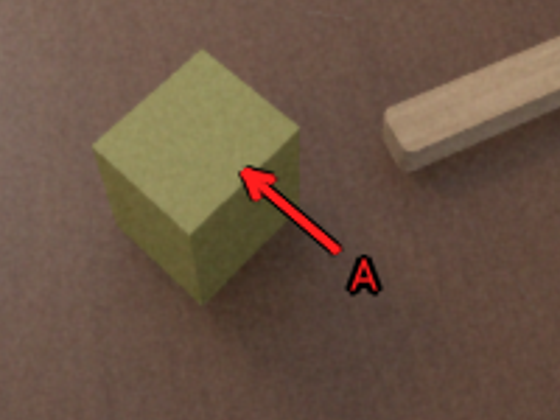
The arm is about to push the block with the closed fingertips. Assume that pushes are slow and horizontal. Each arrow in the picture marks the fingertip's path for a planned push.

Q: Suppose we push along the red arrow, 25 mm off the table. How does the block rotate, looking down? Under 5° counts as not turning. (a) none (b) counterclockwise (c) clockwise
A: b
